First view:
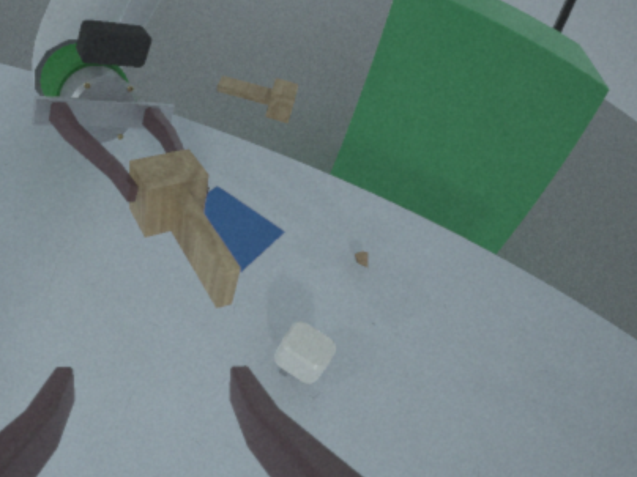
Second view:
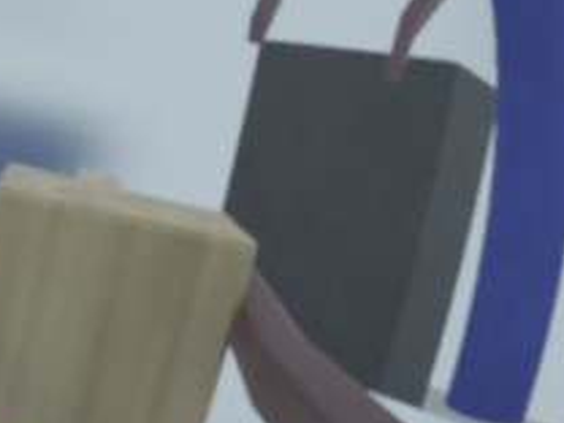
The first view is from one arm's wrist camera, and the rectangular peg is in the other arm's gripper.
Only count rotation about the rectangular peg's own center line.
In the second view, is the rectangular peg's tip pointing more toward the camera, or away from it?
Away

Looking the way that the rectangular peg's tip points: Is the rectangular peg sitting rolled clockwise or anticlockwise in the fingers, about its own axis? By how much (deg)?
13.8° clockwise

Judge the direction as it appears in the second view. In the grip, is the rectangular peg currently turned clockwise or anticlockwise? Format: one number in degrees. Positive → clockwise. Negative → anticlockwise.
13.8

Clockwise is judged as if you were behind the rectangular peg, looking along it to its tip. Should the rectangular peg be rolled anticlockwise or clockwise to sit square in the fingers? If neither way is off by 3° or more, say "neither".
Anticlockwise

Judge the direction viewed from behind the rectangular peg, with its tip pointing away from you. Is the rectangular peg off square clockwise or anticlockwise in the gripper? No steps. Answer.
Clockwise
